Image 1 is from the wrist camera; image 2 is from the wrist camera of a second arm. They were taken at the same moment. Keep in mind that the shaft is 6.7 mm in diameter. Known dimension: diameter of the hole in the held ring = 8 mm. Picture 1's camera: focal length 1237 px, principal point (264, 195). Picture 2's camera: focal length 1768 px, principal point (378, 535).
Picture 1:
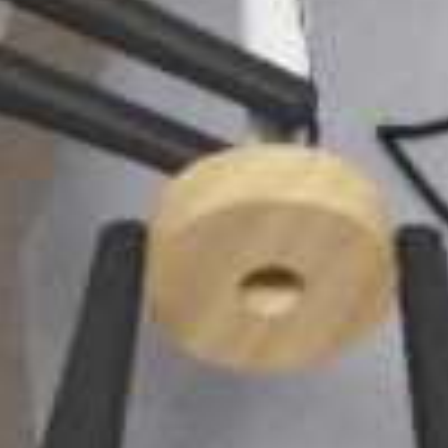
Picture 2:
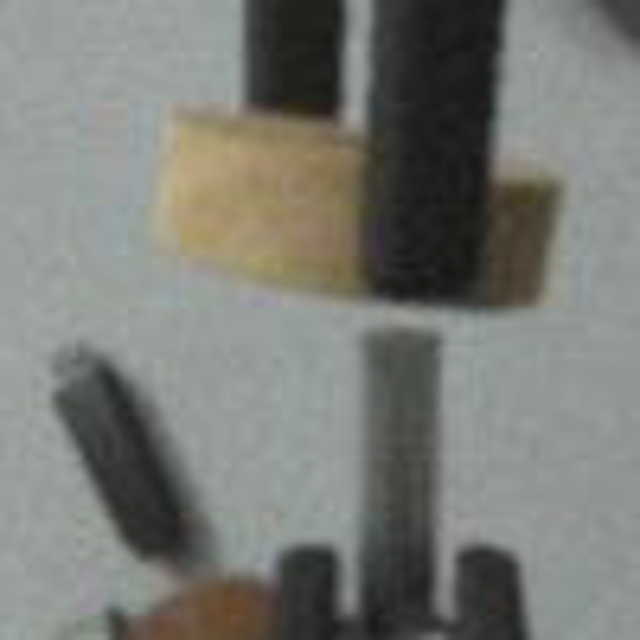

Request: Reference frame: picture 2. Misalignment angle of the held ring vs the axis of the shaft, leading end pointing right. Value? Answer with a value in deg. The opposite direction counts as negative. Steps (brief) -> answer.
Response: Leading end at (349, 267)
10 mm back along its center line: (371, 130)
If it were straight, that would be at (349, 129)
The difference has a component of 21.6 px right
At about 13.87 px/mm, that's 21.6 / 13.87 = 1.6 mm
Its rear end leans asin(1.6 / 10) = 9° that way, so its leading end points left
=> -9

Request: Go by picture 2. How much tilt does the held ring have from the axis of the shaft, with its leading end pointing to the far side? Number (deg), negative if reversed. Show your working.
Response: If it were straight, the held ring would be seen about 79° from end-on
It's seen about 81° from end-on
Its rear end leans 81 - 79 = 2° to the far side, so its leading end points to the near side
=> -2

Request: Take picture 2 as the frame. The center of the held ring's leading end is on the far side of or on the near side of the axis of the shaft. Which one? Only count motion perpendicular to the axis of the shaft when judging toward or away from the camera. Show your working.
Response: Picture 2: leading end at (349, 267), shaft at (399, 337)
Picture 1: leading end at (269, 234), shaft at (289, 235)
Let g be the gap along the axis, d the offset away from picture 2's camera, and s the offset to the right in picture 2
s ≈ -3.8 mm
In picture 2 it looks 5.1 mm out along the axis: 0.97 g + 0.23 d = 5.1
In picture 1 it looks -2.3 mm across the axis (right is positive): 0.93 d - 0.36 s = -2.3
Solving: g = 6.2 mm, d = -3.9 mm
=> Near side

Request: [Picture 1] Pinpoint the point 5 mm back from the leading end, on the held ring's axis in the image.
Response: (270, 265)

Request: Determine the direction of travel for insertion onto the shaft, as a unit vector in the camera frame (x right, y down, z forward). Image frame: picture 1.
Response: [-0.02, -0.57, 0.82]

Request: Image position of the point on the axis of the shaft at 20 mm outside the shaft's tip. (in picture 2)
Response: (402, 70)

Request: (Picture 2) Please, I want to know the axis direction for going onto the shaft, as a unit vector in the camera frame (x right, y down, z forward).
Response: [-0.01, 0.94, 0.34]

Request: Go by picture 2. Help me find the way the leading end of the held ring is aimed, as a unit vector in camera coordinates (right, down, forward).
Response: [-0.16, 0.94, 0.29]

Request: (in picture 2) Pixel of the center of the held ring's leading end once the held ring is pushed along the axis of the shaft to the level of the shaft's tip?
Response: (349, 349)

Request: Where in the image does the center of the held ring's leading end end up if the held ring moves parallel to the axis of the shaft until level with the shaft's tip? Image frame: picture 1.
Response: (268, 204)

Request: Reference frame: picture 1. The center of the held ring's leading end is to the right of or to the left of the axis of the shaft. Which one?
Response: Left

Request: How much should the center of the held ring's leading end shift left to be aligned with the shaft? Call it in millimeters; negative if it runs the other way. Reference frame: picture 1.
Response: -2.4
